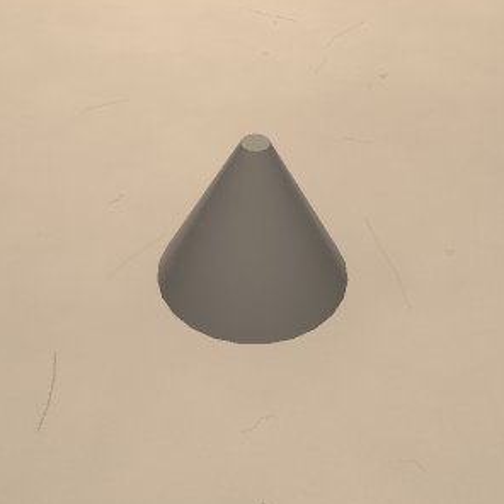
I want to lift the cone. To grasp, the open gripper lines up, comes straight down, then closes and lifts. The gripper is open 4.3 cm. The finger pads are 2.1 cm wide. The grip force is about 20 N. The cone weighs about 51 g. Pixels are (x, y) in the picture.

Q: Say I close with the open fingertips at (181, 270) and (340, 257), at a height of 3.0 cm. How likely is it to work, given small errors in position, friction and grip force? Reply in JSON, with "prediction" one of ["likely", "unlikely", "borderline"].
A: {"prediction": "unlikely"}
